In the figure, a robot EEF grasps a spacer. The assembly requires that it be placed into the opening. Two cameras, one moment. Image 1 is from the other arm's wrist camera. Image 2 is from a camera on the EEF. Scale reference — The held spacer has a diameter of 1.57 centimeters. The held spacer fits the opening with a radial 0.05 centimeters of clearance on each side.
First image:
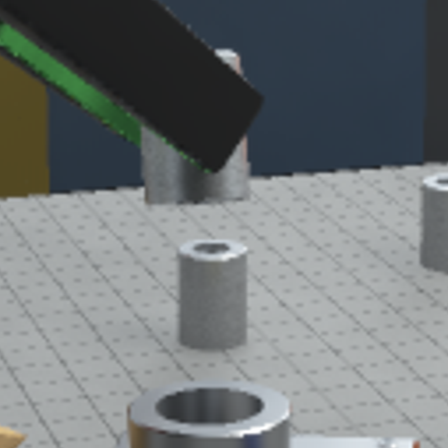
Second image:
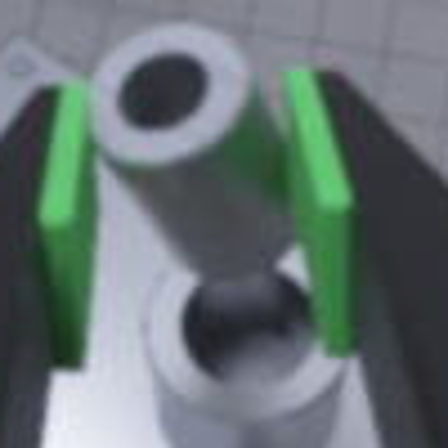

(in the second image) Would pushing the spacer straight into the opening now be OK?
Not yet. Swing the spacer's back end 17° right and 4° toward the camera, pivoting on its lower end. Shift the spacer 1.4 mm right and 0.9 mm away from the camera. Then slide it straight in.
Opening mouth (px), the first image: (209, 406)
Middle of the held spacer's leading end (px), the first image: (198, 202)
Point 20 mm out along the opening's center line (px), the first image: (208, 281)
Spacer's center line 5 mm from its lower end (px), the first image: (195, 169)
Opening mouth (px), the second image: (249, 324)
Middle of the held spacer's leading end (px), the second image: (236, 213)
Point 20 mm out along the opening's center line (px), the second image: (249, 255)
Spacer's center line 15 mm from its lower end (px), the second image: (187, 133)
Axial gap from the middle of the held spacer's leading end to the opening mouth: 32.1 mm
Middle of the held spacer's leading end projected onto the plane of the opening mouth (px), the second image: (237, 331)
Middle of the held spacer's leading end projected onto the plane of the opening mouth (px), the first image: (200, 404)
